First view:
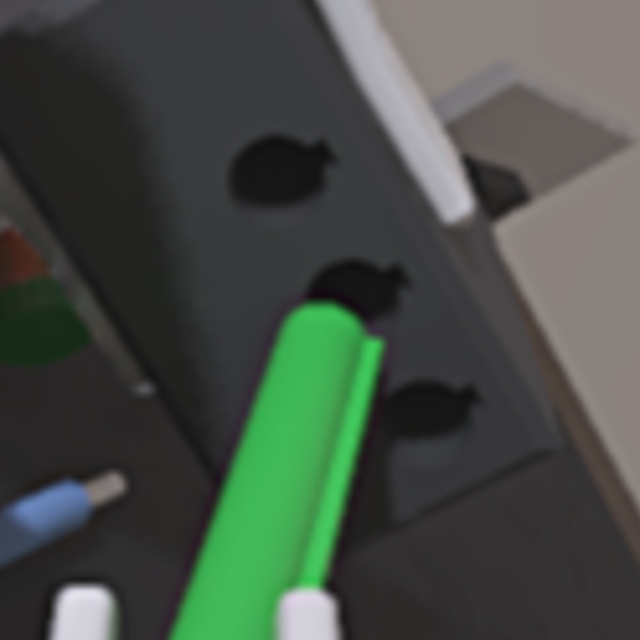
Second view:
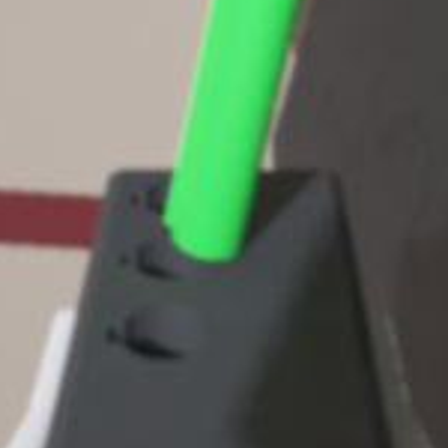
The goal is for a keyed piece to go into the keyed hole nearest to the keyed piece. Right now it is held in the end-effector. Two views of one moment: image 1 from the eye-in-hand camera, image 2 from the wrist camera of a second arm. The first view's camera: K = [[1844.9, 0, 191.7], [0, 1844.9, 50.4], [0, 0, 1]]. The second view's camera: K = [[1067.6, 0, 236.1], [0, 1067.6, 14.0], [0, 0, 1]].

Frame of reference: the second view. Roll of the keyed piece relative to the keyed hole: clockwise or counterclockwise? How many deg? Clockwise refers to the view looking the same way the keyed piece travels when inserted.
31° clockwise
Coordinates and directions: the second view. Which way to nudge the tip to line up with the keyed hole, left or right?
left
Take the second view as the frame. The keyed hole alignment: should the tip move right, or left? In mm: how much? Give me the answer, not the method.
3.9 mm left
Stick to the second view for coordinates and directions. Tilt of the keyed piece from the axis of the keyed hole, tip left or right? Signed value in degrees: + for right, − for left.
-12
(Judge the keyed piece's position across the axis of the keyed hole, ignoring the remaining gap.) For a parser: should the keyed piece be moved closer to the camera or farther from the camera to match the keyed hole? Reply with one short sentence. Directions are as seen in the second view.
It should be moved closer to the camera.
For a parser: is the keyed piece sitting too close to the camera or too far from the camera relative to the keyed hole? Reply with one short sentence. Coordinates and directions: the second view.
It is too far from the camera.
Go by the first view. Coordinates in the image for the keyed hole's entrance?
(352, 305)
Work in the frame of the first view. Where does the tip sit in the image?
(323, 344)
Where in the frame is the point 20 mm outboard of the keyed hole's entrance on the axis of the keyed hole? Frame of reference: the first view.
(361, 401)
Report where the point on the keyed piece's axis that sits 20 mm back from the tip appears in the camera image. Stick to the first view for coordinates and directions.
(285, 469)
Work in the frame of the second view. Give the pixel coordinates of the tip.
(207, 238)
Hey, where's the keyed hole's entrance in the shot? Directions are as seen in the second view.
(172, 256)
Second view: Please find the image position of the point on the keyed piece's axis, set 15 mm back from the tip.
(235, 117)
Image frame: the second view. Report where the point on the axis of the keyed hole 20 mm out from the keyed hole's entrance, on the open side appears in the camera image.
(168, 89)
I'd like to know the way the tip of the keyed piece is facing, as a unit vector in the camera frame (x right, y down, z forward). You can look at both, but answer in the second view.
[-0.21, 0.93, 0.31]
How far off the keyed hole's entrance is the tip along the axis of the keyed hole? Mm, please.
1.4 mm
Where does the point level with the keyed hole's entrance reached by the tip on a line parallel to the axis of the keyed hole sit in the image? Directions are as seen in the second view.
(207, 249)
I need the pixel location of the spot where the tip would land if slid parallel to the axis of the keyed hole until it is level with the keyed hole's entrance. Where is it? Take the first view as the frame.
(323, 338)
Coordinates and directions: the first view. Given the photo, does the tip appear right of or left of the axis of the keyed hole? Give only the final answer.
left
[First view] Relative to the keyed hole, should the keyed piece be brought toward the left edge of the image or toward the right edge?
It should be brought toward the right edge.
